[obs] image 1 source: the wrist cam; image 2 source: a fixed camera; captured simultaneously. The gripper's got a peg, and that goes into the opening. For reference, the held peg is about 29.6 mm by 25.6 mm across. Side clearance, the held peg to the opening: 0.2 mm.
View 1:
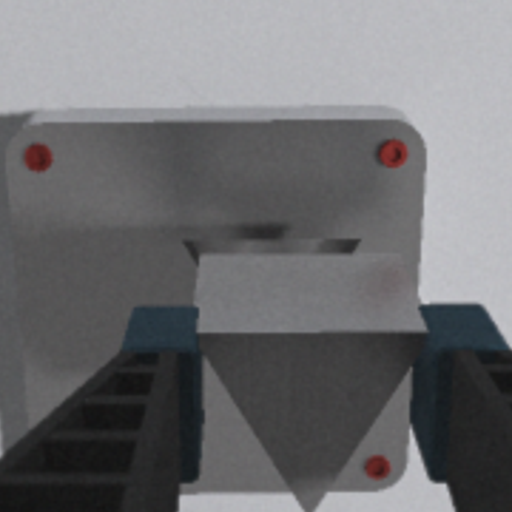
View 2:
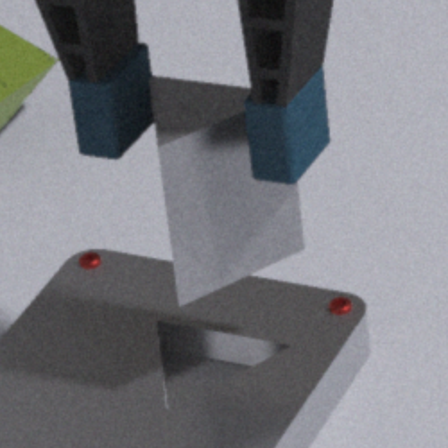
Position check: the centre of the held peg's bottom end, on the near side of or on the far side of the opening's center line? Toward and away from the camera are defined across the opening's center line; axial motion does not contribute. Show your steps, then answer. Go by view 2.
View 2: leading end at [217, 261], opening at [204, 358]
View 1: leading end at [298, 308], opening at [271, 288]
Let g be the gap along the axis, d the offset away from view 2's camera, and s the offset to the right in view 2
s ≈ 5.0 mm
In view 2 it looks 18.2 mm out along the axis: 0.81 g + 0.59 d = 18.2
In view 1 it looks 3.5 mm out along the axis: 0.35 g - 0.86 d - 0.36 s = 3.5
Solving: g = 20.8 mm, d = 2.3 mm
Answer: far side

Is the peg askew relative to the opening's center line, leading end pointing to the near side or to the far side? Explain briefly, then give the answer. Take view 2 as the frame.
If it were straight, the peg would be seen about 56° from end-on
It's seen about 59° from end-on
Its back end leans 59 - 56 = 3° to the far side, so its leading end points to the near side
Answer: near side

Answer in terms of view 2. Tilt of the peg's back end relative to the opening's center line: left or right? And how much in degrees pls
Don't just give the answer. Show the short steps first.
Leading end at [217, 261]
30 mm back along its center line: [200, 125]
If it were straight, that would be at [200, 129]
The difference has a component of 1.2 px right
At about 5.33 px/mm, that's 1.2 / 5.33 = 0.2 mm
Its back end leans asin(0.2 / 30) = 0° that way
Answer: 0 degrees
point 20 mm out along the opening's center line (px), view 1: [277, 334]
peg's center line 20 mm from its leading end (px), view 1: [305, 355]
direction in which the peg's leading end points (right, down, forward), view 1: [0.02, -0.36, 0.93]
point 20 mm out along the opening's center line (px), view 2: [193, 275]
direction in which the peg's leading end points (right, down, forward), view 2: [0.10, 0.84, 0.53]
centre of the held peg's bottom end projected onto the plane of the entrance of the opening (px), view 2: [229, 347]
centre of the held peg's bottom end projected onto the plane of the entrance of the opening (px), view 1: [290, 263]
